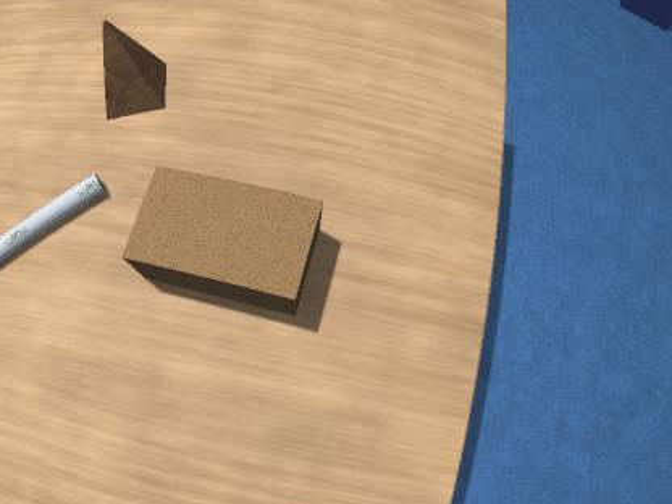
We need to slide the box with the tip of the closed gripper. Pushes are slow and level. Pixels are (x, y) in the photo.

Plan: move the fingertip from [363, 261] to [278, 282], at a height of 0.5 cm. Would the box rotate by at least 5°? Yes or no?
Yes
